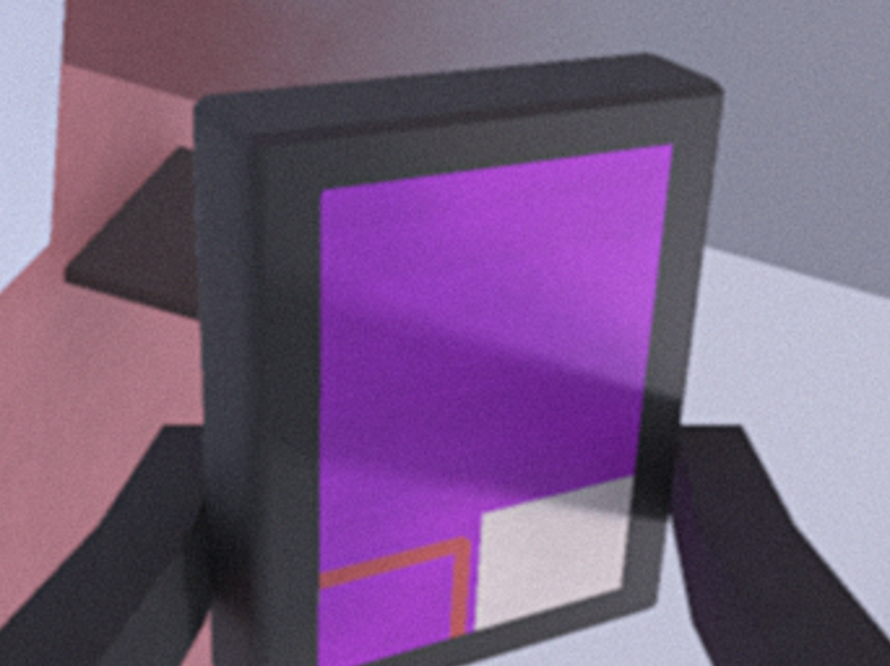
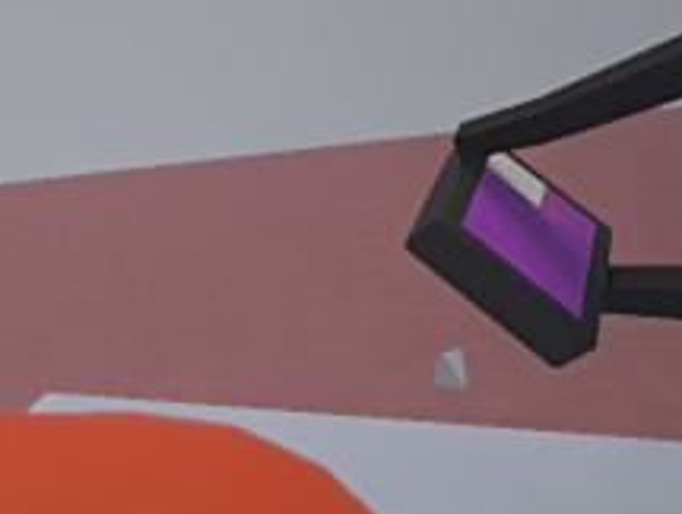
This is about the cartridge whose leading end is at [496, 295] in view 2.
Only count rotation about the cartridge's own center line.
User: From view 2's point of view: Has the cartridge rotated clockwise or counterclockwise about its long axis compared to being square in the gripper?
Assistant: counterclockwise
